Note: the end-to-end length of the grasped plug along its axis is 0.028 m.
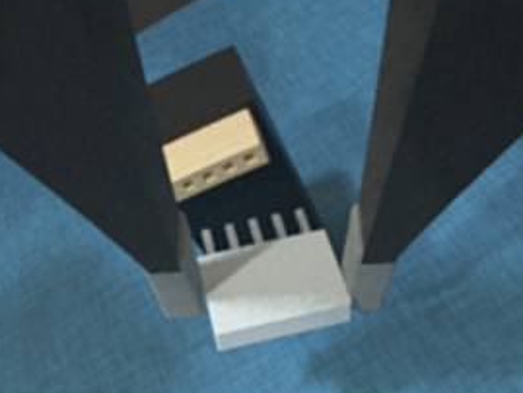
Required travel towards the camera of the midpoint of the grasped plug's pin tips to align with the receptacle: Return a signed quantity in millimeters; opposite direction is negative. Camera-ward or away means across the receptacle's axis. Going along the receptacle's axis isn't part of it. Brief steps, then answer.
Leading end at (252, 222), receptacle at (208, 176)
Gap along the axis ≈ 15.4 mm
Pushed straight in, it lands at (236, 171)
Its miss has a component of 3.2 px away from the camera
Scale that way ≈ 3.01 px/mm
Offset = 3.2 / 3.01 = 1.1 mm
So: 1.1
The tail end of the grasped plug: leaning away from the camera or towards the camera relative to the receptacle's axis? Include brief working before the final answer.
If it were straight, the grasped plug would be seen about 51° from end-on
It's seen about 47° from end-on
Its tail end leans 51 - 47 = 4° towards the camera, so its leading end points away from the camera
So: Towards
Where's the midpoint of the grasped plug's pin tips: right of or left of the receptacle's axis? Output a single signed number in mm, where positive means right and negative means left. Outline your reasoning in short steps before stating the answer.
Leading end at (252, 222), receptacle at (208, 176)
Gap along the axis ≈ 15.4 mm
Pushed straight in, it lands at (236, 171)
Its miss has a component of 28.2 px right
Scale that way ≈ 4.45 px/mm
Offset = 28.2 / 4.45 = 6.3 mm
So: 6.3
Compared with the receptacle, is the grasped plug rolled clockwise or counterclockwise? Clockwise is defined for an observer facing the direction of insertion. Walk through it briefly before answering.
Across its leading end, its midline runs from (202, 233) to (302, 211)
Matched to the receptacle, that would run from (206, 242) to (299, 201)
So it's rolled about 16° clockwise
So: Clockwise
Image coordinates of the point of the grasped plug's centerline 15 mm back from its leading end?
(268, 274)
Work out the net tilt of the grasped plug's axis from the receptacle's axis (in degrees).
4
